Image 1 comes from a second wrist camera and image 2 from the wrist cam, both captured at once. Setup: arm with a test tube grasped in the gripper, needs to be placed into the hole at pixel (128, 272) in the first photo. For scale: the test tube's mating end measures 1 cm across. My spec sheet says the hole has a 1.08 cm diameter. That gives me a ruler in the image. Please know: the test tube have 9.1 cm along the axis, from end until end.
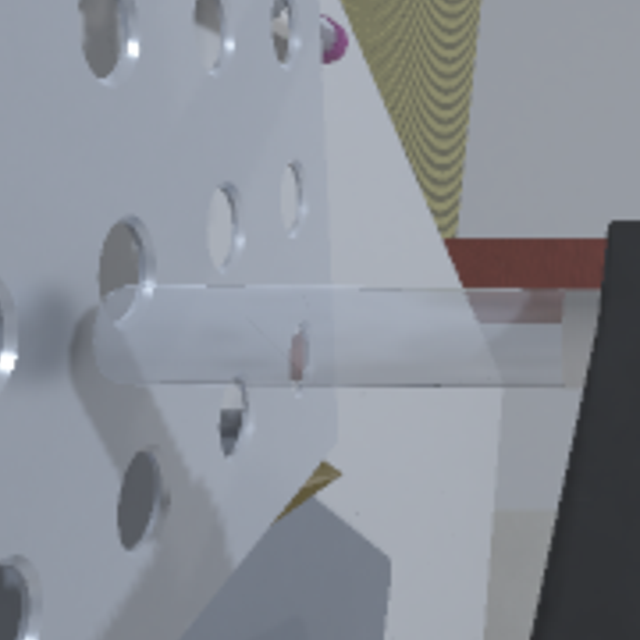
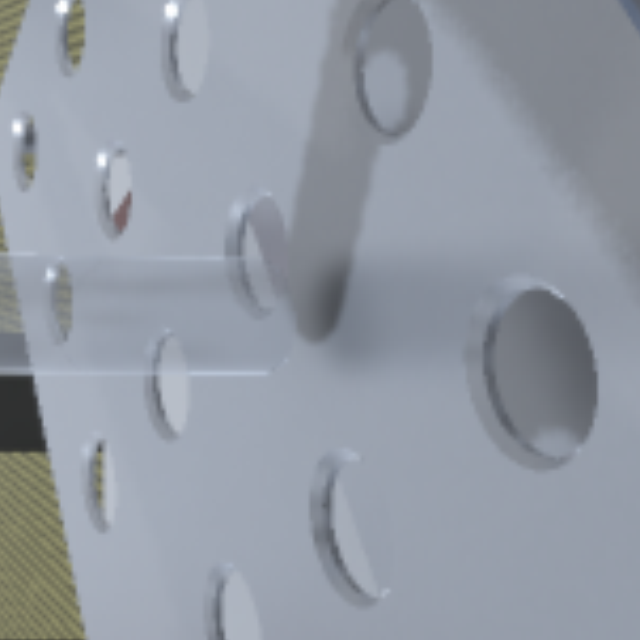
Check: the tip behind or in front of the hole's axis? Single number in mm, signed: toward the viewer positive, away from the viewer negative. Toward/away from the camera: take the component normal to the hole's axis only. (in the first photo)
7.9

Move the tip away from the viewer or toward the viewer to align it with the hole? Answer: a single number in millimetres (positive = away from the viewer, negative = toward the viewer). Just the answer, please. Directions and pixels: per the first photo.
7.9

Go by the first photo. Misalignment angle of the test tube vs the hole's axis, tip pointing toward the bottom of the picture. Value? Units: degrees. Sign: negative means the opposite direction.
0
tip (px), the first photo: (117, 334)
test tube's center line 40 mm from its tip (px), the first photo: (516, 338)
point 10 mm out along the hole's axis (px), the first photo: (221, 272)
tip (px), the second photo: (269, 315)
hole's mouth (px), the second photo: (255, 252)
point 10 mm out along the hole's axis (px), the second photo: (149, 252)
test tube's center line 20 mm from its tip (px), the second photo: (39, 313)
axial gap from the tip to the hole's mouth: 3.1 mm
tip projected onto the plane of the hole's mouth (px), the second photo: (304, 316)
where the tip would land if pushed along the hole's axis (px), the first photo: (85, 334)
